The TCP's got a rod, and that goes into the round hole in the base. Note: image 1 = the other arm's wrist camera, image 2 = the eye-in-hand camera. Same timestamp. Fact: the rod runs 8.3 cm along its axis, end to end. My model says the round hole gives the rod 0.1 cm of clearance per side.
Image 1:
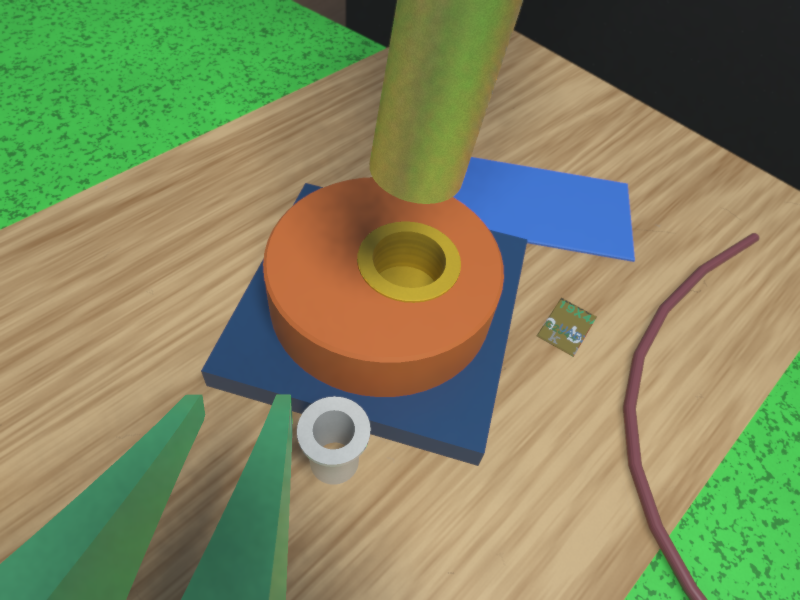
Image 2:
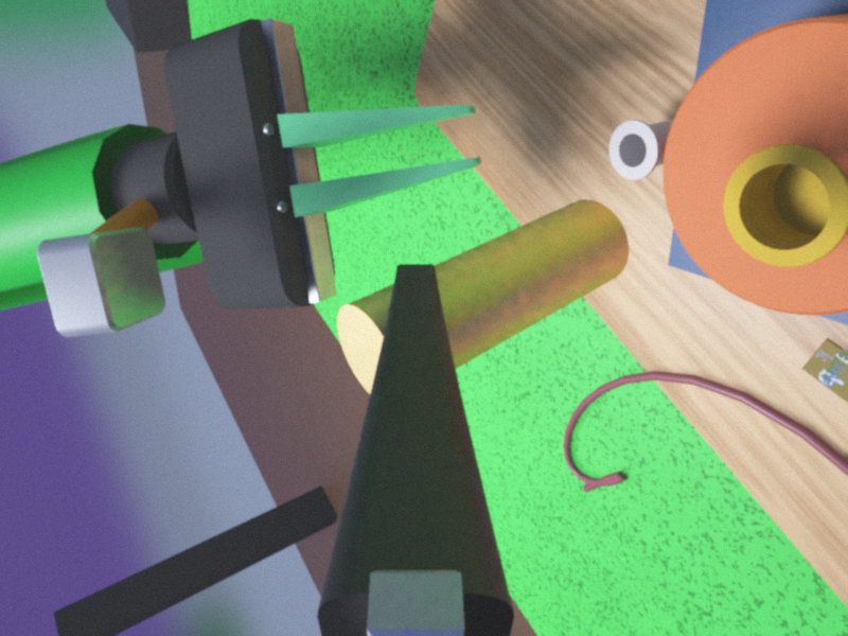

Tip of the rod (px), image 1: [416, 171]
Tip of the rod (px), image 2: [591, 241]
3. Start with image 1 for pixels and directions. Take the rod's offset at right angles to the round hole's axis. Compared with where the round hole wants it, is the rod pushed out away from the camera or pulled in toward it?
Pulled in
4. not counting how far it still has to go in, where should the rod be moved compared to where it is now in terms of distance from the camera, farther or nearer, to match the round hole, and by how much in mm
farther, 23 mm
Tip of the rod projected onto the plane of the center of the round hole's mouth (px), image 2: [715, 199]
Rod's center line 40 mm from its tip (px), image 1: [451, 32]
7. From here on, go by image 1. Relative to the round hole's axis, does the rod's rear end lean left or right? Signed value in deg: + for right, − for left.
5.3
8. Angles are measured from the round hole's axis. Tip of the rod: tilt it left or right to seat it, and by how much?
Right by 5.3°
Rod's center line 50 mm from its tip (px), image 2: [469, 303]
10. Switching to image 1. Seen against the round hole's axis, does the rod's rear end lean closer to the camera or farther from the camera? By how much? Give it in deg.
Farther, 2.9°
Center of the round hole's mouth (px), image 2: [781, 207]
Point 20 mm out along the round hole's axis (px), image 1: [414, 222]
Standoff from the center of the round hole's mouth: 63 mm
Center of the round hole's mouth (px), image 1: [409, 258]
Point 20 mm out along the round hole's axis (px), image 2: [746, 221]
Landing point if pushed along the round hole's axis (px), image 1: [398, 305]
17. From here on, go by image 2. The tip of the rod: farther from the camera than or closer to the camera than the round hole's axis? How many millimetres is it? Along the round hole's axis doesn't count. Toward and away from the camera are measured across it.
Farther, 20 mm
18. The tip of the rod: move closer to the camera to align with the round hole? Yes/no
Yes
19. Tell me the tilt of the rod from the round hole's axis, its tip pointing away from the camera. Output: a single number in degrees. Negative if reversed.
0.7
